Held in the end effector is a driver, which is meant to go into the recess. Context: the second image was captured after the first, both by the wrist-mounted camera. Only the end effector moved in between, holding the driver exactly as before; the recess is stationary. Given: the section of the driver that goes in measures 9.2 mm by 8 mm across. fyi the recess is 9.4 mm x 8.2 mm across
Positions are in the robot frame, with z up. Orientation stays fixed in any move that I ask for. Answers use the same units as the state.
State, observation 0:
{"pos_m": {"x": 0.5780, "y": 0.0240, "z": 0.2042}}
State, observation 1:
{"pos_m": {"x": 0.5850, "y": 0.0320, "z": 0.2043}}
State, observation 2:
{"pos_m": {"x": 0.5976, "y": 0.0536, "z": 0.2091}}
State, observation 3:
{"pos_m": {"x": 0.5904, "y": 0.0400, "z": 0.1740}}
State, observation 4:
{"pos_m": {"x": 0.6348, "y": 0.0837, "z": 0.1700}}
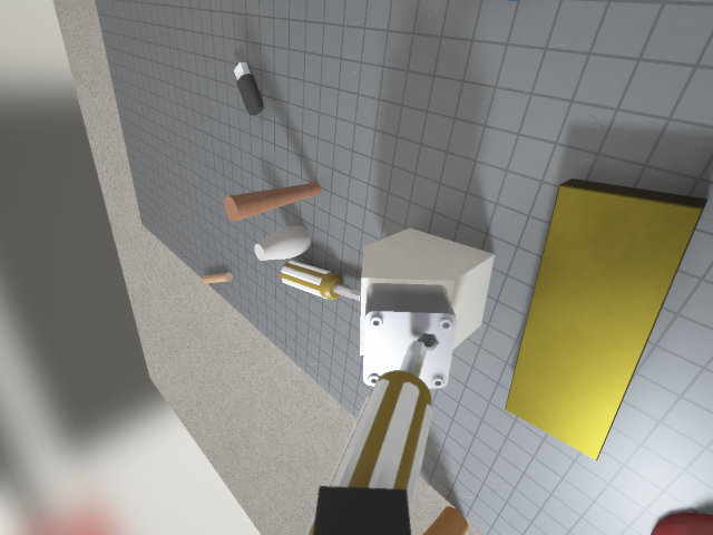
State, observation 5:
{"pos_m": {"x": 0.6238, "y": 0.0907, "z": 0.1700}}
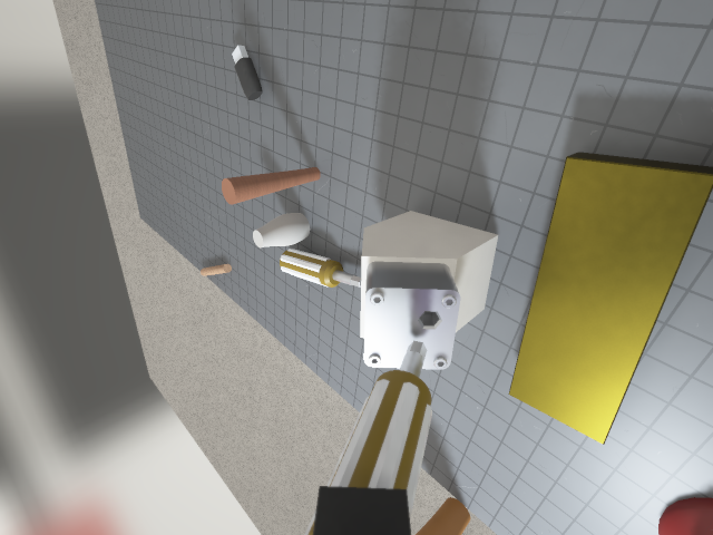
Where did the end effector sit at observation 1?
{"x": 0.5850, "y": 0.0320, "z": 0.2043}
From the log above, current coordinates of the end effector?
{"x": 0.6238, "y": 0.0907, "z": 0.1700}
